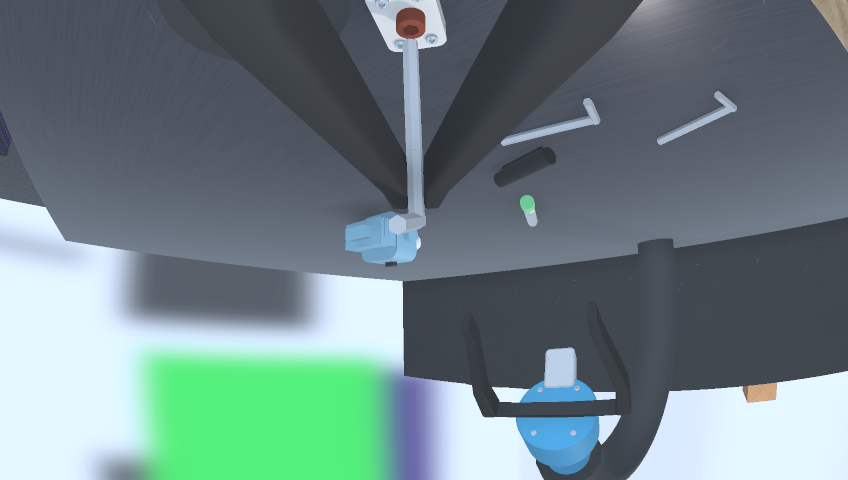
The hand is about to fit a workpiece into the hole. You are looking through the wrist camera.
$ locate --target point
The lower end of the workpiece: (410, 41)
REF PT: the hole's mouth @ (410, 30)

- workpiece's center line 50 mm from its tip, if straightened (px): (410, 169)
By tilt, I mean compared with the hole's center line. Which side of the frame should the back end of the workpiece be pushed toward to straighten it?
Left
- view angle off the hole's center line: 47 deg
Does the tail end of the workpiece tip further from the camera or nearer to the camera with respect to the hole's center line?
further
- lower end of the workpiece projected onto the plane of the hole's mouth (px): (410, 34)
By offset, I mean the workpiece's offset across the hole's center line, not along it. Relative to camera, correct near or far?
Near
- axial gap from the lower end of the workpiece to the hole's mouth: 3.2 mm
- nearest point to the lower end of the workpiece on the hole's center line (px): (410, 36)
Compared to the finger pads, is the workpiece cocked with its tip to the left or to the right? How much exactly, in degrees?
left, 1 deg
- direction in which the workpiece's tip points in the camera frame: [-0.04, -1.00, -0.08]
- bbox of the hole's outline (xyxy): [402, 24, 418, 35]
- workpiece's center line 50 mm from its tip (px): (415, 179)
